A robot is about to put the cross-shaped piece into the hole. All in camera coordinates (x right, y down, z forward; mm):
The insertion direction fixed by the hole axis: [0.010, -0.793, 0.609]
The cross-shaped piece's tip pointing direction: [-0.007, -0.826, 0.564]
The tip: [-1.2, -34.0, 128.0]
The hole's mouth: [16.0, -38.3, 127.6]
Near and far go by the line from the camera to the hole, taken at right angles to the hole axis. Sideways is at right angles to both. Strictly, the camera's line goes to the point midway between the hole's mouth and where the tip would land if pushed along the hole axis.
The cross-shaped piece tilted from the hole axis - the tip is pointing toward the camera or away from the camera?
Toward

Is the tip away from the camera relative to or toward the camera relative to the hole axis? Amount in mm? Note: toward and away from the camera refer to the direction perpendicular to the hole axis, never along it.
2 mm away

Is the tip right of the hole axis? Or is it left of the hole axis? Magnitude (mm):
17 mm left

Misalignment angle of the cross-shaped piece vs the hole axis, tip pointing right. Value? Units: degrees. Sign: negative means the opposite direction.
-1
